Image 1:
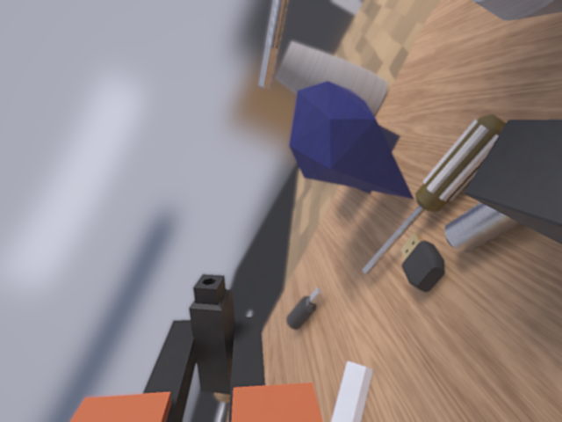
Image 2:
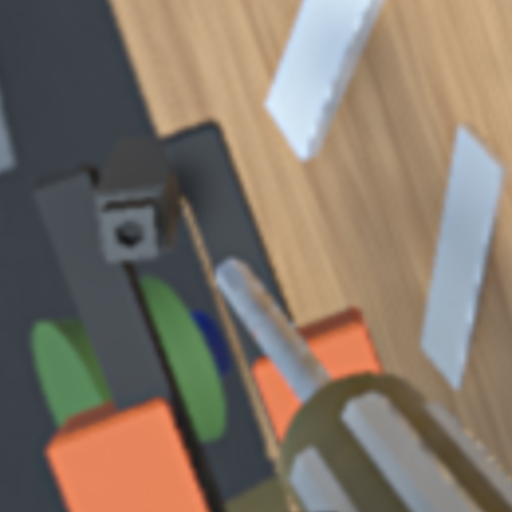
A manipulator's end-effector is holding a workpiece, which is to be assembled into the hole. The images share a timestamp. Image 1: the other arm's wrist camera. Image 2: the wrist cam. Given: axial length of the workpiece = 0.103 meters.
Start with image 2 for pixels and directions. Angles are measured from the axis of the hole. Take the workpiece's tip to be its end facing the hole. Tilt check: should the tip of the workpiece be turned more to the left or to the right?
right
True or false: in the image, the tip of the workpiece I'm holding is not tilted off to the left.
False
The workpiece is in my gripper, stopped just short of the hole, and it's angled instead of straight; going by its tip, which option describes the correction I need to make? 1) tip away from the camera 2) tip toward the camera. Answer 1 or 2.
2
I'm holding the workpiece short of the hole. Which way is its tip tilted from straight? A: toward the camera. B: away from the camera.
B
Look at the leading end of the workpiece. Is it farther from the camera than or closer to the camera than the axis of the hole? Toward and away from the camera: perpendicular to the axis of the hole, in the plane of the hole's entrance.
Closer
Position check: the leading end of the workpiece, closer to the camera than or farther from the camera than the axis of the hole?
Closer
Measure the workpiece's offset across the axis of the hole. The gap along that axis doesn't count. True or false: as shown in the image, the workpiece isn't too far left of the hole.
True
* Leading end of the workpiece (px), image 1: (264, 87)
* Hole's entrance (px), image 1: (209, 281)
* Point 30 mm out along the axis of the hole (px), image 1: (198, 187)
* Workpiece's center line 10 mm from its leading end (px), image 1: (272, 47)
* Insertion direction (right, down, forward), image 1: [0.03, 0.94, 0.35]
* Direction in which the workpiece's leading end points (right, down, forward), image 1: [-0.21, 0.91, 0.37]
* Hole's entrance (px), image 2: (129, 234)
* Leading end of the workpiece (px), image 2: (230, 272)
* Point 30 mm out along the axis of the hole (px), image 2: (107, 303)
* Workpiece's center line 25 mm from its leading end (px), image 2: (279, 339)
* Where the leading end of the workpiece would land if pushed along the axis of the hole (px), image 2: (244, 154)
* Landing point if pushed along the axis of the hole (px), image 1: (272, 267)
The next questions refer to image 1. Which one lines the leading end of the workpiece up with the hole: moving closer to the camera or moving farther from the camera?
Closer
